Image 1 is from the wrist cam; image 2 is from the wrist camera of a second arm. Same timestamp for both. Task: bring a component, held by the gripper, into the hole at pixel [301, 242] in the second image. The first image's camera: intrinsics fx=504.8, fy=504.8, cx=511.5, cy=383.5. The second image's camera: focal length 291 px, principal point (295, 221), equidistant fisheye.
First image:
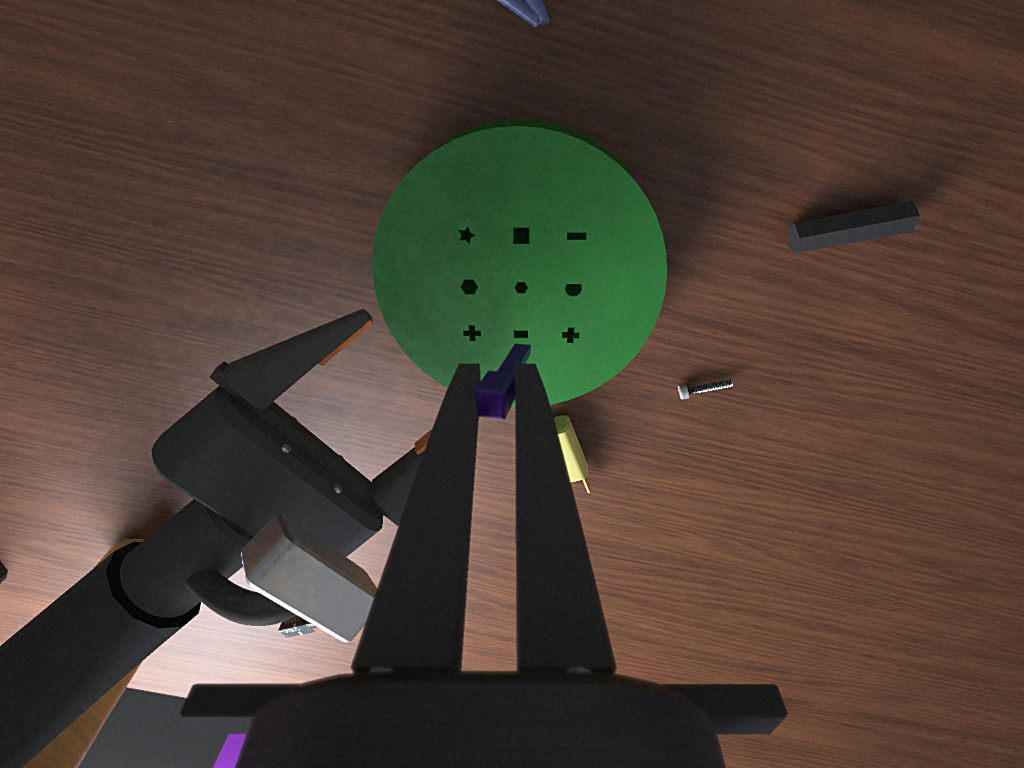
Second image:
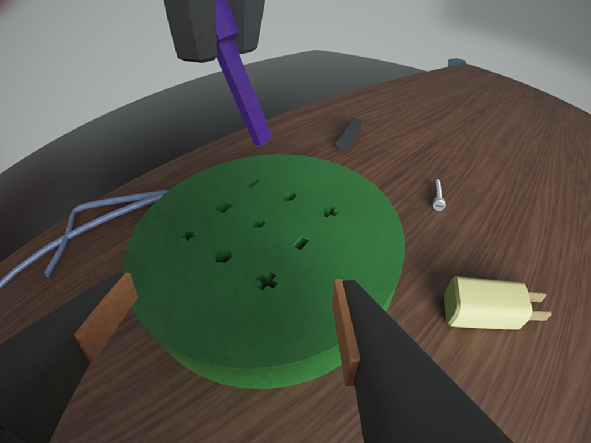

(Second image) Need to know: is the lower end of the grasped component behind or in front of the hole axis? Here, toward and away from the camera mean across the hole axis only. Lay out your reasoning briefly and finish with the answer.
The second image: leading end at (263, 140), hole at (301, 242)
The first image: leading end at (522, 348), hole at (521, 334)
Let g be the gap along the axis, d the offset away from the second image's camera, and s the offset to the right in the second image
s ≈ -12.0 mm
In the second image it looks 43.2 mm out along the axis: 0.69 g + 0.72 d + 0.04 s = 43.2
In the first image it looks 6.3 mm out along the axis: 0.46 g - 0.63 d + 0.63 s = 6.3
Solving: g = 49.0 mm, d = 13.7 mm
Answer: Behind

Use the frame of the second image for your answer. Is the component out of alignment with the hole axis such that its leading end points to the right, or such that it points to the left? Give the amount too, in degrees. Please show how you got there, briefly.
Leading end at (263, 140)
30 mm back along its center line: (236, 75)
If it were straight, that would be at (254, 71)
The difference has a component of 19.1 px to the left
At about 2.65 px/mm, that's 19.1 / 2.65 = 7.2 mm
Its tail end leans asin(7.2 / 30) = 14° that way, so its leading end points to the right
Answer: 14 degrees right

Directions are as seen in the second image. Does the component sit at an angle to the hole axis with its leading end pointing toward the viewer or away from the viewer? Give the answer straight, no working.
Toward

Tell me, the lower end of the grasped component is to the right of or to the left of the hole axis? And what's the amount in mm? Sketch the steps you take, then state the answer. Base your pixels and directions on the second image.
Leading end at (263, 140), hole at (301, 242)
Gap along the axis ≈ 48.7 mm
Pushed straight in, it lands at (275, 225)
Its miss has a component of 24.0 px to the left
Scale that way ≈ 2.0 px/mm
Offset = 24.0 / 2.0 = 12.0 mm
Answer: 12.0 mm left

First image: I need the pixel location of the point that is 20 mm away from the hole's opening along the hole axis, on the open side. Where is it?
(519, 352)

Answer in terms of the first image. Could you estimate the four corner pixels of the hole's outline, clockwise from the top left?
(514, 330), (528, 330), (527, 338), (514, 337)

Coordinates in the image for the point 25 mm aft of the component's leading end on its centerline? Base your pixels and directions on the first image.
(512, 366)

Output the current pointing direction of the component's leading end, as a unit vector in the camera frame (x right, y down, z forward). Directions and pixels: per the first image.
[0.19, -0.35, 0.92]

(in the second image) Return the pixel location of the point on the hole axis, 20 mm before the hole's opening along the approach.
(299, 211)

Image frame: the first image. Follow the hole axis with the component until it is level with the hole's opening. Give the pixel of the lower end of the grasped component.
(526, 303)
